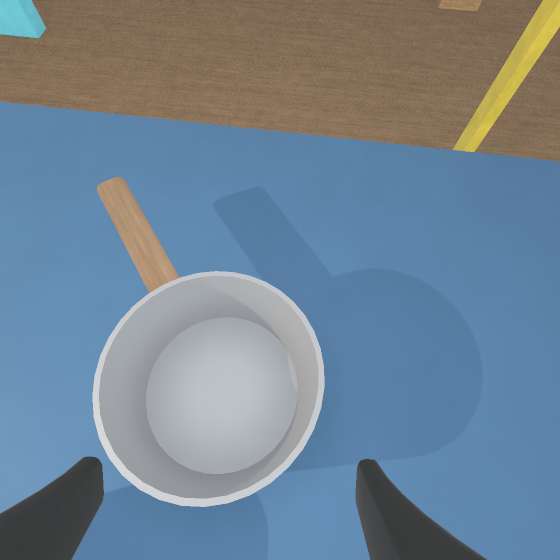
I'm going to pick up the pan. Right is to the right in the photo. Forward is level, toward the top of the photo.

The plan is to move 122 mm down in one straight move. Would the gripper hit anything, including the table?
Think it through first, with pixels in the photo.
Path of the gripper's tip: (230, 480) to (251, 465)
Height above the table: 165 mm to 43 mm
After 107 mm, a finger hits the pan at (173, 494).
Answer: Yes.

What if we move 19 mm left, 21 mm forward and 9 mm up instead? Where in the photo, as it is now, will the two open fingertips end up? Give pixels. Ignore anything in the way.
(33, 388) and (284, 391)

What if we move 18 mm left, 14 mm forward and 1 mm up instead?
(48, 419) and (289, 421)

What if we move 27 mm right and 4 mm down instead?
(210, 478) and (450, 480)

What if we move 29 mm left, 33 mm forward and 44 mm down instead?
(96, 380) and (256, 383)

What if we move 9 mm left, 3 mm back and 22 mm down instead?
(103, 484) and (313, 485)

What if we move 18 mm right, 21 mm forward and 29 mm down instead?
(200, 406) and (381, 408)
